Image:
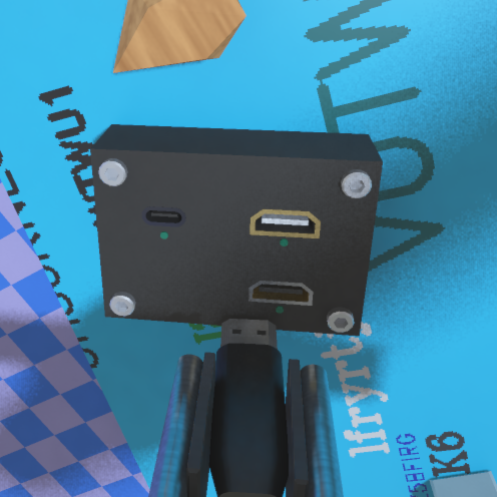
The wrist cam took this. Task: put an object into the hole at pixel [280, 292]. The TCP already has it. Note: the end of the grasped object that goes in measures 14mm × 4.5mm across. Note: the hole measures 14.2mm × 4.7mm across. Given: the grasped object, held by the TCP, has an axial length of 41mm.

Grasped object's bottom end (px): [248, 324]
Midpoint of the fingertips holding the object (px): [250, 390]
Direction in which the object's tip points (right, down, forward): [0.06, -0.47, 0.88]
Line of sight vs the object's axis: 49°
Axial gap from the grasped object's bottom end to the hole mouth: 1.9 mm
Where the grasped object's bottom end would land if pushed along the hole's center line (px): [249, 319]
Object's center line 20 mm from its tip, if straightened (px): [245, 387]

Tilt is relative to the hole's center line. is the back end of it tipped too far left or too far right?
right

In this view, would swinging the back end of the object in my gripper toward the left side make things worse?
No

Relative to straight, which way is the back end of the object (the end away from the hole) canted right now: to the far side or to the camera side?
Far side

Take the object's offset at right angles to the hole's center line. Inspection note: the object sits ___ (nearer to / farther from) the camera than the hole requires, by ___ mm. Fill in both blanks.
Farther from, 9.1 mm

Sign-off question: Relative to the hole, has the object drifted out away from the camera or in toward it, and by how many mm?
Out away from the camera, 9.1 mm
